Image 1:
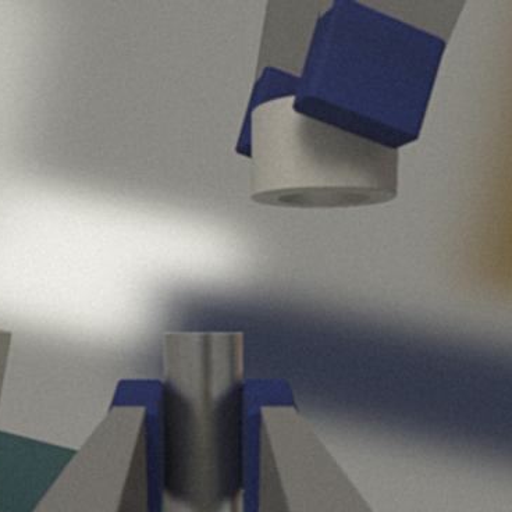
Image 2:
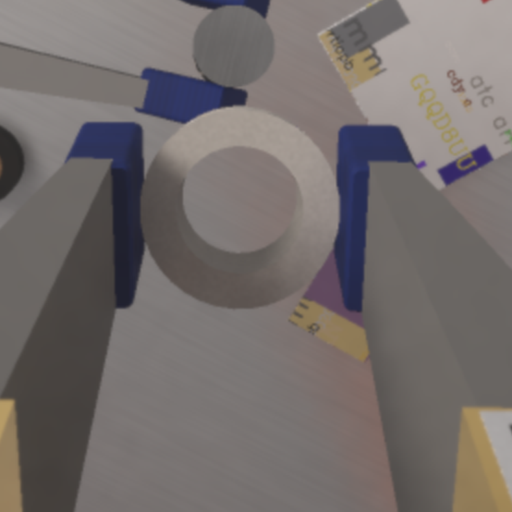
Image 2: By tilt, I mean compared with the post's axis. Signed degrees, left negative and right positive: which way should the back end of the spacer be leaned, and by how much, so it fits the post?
+2°
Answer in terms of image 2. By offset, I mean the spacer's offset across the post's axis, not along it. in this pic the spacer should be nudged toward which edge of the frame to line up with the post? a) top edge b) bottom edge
a
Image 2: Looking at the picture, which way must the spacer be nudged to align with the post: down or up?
Up
